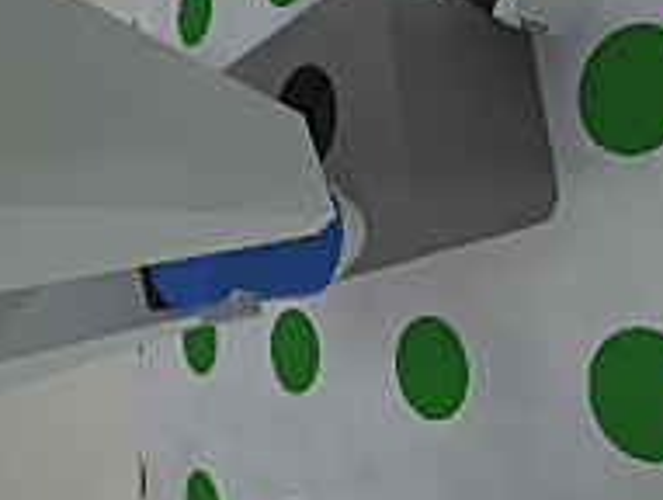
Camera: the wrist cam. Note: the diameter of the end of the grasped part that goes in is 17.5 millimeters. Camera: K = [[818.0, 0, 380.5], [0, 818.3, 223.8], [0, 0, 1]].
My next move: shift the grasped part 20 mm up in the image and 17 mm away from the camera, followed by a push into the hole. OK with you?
Yes. It's already straight, so go ahead.
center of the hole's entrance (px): (304, 118)
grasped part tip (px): (346, 231)
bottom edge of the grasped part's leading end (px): (345, 260)
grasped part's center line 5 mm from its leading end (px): (324, 231)
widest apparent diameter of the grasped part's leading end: 58 px
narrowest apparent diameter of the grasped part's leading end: 37 px
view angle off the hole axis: 55 deg
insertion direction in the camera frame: [0.76, 0.01, 0.65]
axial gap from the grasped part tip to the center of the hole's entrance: 1 mm
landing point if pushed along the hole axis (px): (352, 231)
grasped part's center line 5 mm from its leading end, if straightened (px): (323, 231)
